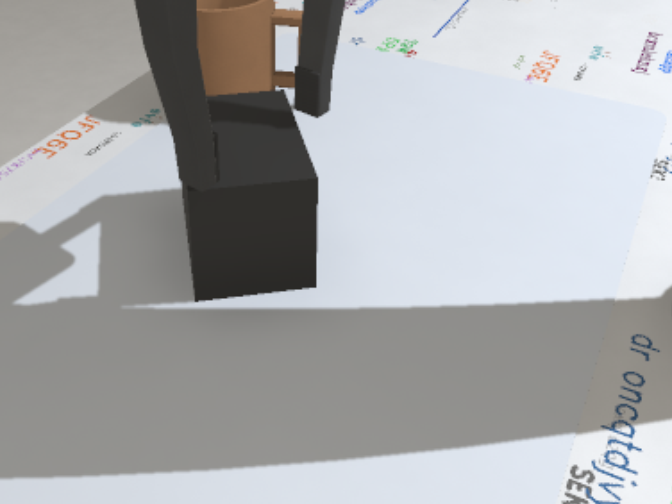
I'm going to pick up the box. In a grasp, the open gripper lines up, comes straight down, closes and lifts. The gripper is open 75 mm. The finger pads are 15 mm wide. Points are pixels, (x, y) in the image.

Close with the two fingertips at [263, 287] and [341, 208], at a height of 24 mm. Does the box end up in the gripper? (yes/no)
no
